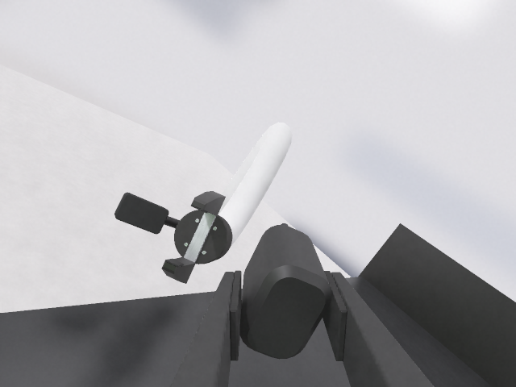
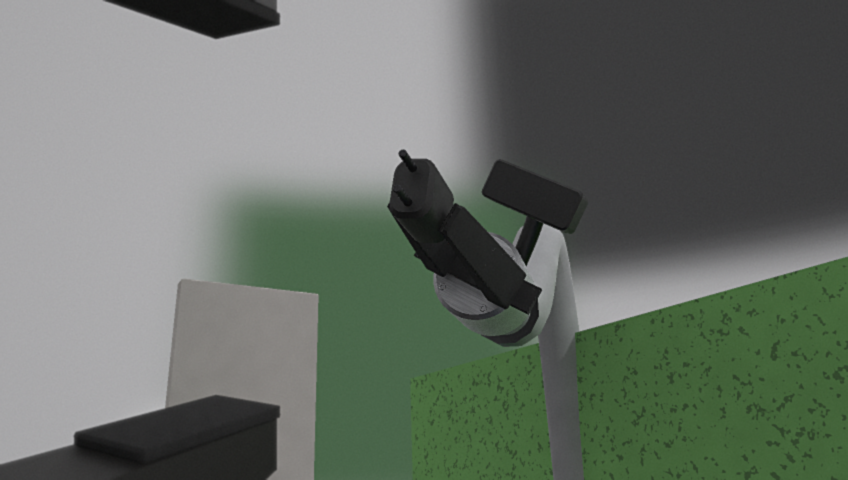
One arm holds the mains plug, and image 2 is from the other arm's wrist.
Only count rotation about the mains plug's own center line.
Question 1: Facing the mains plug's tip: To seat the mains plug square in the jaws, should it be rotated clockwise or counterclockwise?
clockwise
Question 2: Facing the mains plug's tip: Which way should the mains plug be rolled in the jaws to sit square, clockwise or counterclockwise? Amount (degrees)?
clockwise, 25°
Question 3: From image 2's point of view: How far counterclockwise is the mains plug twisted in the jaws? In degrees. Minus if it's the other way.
25
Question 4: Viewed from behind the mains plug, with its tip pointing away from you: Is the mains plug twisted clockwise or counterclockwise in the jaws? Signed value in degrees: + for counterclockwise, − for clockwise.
-25
